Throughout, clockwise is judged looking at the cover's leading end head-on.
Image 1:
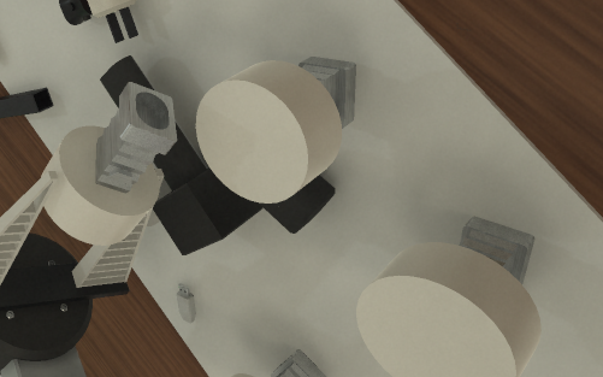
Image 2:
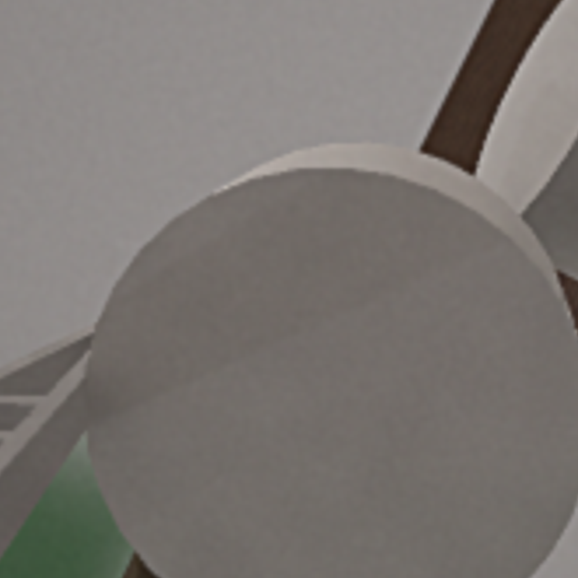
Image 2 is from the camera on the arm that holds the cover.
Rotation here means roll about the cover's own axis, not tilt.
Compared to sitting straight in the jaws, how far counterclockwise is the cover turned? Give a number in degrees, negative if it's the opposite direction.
-21
